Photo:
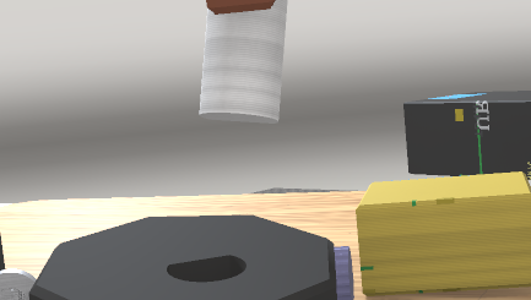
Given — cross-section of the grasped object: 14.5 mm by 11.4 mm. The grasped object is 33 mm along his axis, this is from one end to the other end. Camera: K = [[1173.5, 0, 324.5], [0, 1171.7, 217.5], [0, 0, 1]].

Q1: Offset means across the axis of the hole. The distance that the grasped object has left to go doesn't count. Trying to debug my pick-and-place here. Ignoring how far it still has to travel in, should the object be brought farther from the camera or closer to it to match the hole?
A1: Closer
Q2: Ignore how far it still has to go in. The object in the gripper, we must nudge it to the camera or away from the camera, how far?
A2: To the camera, 1.6 mm.
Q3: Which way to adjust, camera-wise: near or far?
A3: Near.
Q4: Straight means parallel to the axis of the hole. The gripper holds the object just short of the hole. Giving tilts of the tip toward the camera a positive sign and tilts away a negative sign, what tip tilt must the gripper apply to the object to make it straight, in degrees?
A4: -21°
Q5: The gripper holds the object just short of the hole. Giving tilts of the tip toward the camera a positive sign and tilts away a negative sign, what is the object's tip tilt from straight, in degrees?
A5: +21°
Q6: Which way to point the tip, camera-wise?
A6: Away from the camera.
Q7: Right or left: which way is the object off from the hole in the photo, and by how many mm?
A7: Right, 7.2 mm
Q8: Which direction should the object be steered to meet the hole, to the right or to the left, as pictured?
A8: It should be steered to the left.
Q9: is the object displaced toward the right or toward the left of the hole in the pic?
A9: toward the right
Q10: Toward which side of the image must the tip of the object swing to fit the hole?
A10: Right
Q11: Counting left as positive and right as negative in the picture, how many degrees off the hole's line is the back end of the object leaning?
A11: -7°
